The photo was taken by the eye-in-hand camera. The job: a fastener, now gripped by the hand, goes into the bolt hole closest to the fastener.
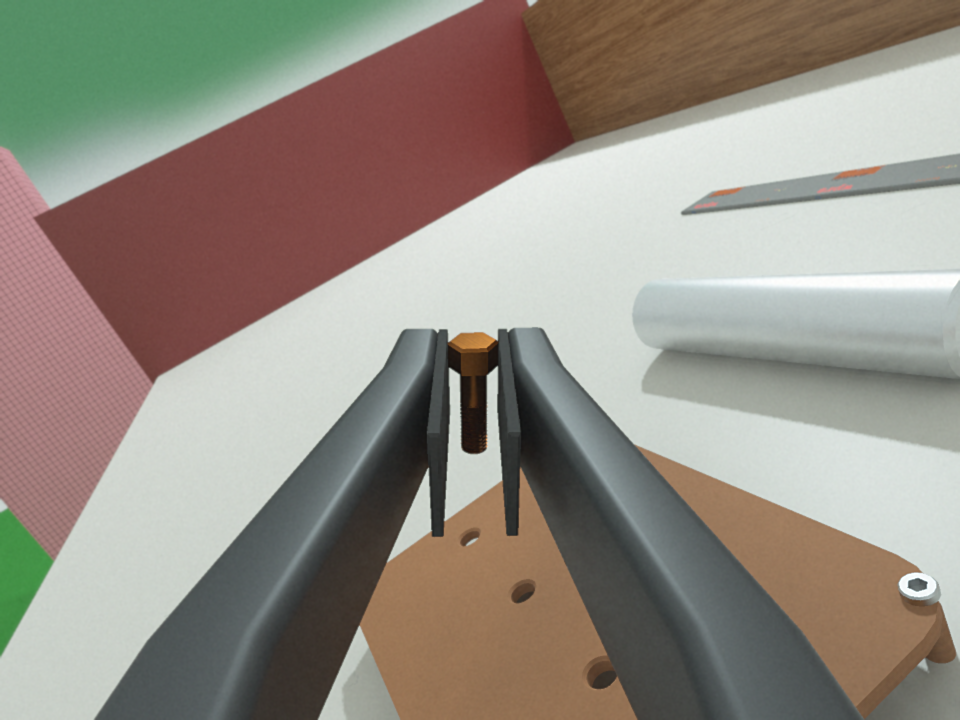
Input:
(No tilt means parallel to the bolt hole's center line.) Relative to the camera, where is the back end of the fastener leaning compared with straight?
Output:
Toward the camera
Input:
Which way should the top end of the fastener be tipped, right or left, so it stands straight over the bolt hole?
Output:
It should be tipped left.
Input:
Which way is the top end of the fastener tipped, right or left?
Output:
It's tipped right.
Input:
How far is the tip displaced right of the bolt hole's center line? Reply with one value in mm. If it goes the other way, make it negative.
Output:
6.8
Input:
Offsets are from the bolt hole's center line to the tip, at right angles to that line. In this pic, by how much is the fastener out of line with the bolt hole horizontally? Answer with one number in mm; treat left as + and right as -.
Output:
-6.8 mm
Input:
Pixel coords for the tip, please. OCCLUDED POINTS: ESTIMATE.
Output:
[474, 447]
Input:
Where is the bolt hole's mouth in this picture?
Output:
[521, 591]
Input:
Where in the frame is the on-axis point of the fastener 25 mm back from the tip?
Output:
[473, 343]
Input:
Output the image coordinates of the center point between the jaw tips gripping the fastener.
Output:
[473, 370]
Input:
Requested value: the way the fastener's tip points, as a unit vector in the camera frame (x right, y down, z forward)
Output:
[0.00, 0.90, 0.43]
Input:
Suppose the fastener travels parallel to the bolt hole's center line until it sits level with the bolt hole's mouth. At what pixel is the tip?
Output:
[548, 580]
